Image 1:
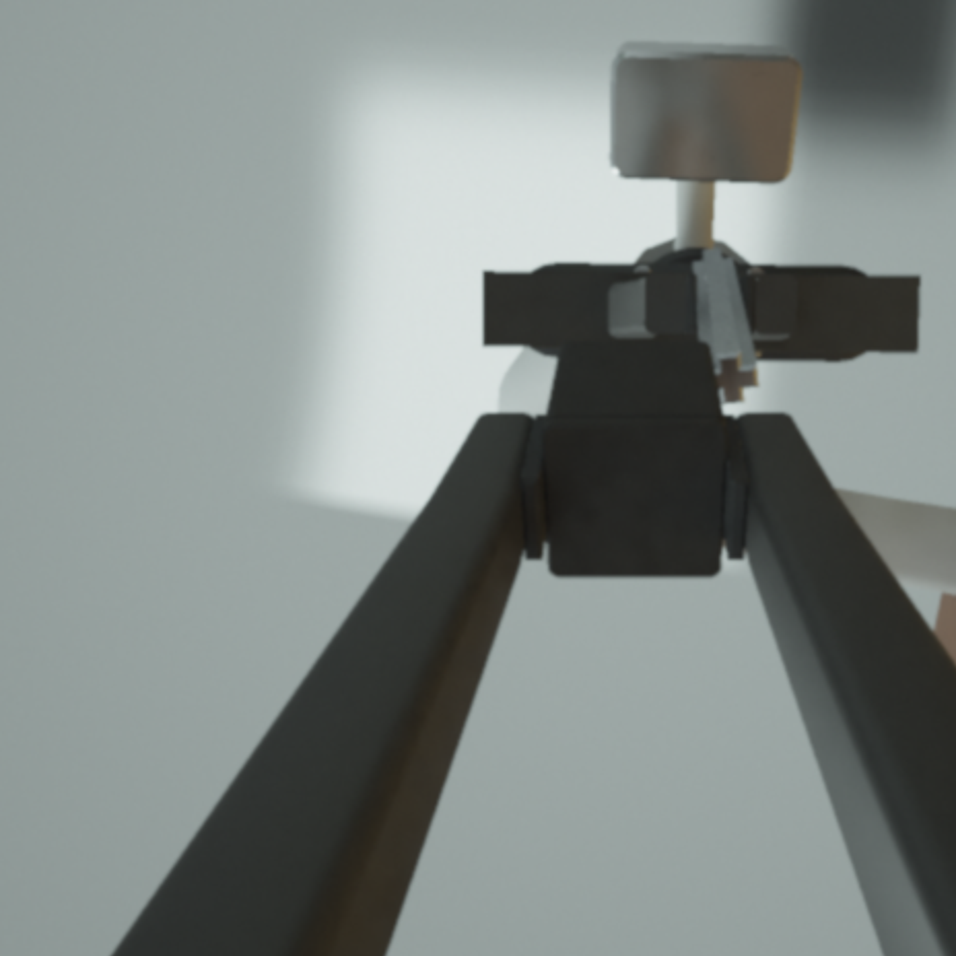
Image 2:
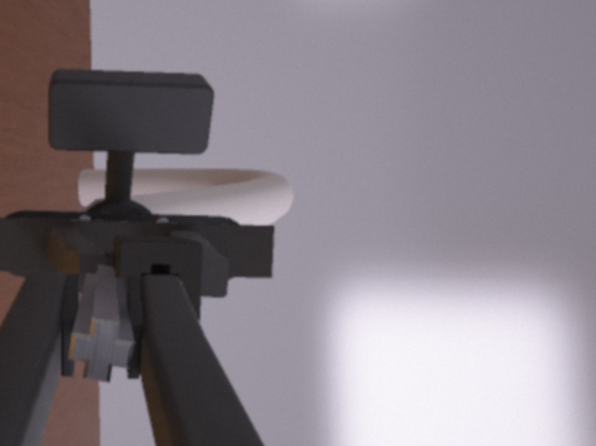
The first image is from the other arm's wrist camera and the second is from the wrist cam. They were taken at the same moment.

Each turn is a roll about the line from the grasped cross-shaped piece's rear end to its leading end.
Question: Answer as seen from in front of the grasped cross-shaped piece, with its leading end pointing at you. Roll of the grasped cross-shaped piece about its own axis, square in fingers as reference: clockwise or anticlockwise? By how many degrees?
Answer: anticlockwise, 7°

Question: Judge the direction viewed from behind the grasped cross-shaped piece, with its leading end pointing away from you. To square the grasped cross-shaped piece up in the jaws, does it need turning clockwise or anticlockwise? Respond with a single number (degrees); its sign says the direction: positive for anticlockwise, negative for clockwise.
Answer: 7
